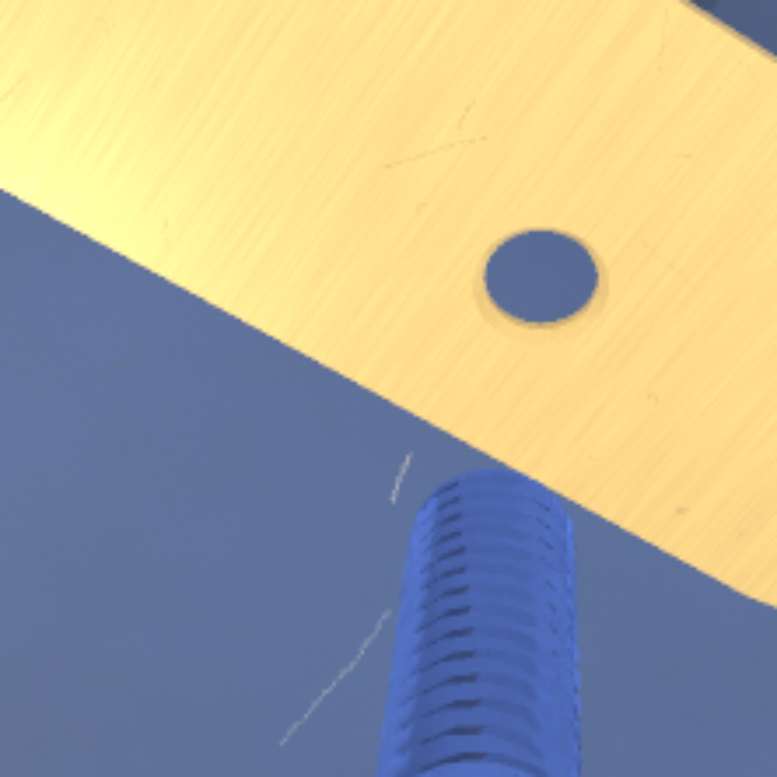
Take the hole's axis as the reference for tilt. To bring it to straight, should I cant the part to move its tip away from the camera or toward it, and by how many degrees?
Tip toward the camera, 6°
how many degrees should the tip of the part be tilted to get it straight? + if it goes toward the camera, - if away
+6°
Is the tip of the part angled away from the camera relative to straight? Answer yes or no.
yes
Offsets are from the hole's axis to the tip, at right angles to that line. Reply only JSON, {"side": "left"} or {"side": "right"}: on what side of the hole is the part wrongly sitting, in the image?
{"side": "left"}
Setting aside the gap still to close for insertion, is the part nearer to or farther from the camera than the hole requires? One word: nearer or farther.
nearer
